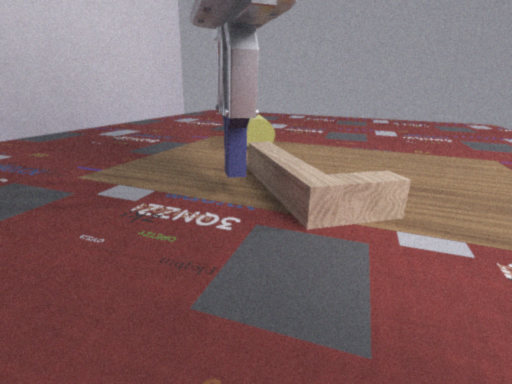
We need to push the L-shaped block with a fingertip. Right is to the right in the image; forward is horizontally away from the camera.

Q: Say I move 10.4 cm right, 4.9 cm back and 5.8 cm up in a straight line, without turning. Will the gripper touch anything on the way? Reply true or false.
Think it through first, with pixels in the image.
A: Path of the gripper's tip: (235, 174) to (430, 97)
Height above the table: 1.5 cm to 7.3 cm
Nothing is in the way.
Answer: false
